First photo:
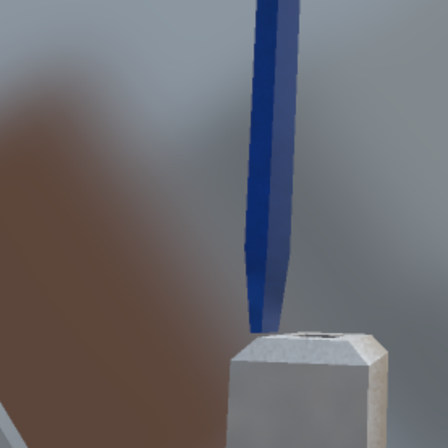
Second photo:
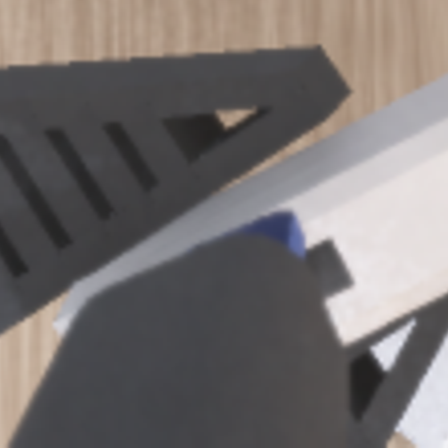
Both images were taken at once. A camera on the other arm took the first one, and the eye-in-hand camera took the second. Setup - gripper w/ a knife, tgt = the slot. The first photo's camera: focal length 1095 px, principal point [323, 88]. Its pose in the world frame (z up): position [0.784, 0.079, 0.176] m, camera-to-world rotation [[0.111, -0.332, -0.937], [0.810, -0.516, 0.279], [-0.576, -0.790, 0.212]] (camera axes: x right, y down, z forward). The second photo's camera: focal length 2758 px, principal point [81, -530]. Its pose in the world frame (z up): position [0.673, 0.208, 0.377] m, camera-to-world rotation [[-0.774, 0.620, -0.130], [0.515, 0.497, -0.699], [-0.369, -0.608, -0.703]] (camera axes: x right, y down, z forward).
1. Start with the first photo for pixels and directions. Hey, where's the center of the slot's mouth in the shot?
[318, 336]

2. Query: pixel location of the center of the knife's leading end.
[264, 332]

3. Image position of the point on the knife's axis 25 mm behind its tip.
[275, 87]

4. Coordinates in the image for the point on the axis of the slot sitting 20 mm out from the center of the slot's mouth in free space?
[325, 137]

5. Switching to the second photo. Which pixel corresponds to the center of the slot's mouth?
[270, 298]

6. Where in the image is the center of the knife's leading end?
[237, 235]

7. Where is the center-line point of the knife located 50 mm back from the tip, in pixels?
[201, 376]

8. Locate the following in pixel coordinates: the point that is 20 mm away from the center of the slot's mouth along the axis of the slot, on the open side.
[261, 352]

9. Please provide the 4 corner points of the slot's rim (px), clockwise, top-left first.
[185, 311], [331, 236], [356, 285], [210, 360]

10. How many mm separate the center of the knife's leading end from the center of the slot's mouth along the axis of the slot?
0.1 mm

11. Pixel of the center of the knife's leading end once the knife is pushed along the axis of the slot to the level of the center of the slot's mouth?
[238, 234]

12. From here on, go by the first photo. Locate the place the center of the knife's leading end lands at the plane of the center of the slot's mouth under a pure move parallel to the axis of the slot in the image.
[264, 334]

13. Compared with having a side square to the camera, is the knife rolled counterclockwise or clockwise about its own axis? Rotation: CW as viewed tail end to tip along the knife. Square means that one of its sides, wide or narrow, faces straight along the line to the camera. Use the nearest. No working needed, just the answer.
Clockwise

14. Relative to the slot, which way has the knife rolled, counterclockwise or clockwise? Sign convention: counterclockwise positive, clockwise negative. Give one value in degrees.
-3.9

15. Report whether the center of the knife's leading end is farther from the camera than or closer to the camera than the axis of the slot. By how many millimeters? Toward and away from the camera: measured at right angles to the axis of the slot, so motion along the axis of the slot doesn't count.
Farther, 0.7 mm

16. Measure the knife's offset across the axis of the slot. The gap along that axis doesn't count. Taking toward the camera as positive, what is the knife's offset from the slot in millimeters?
-0.7 mm
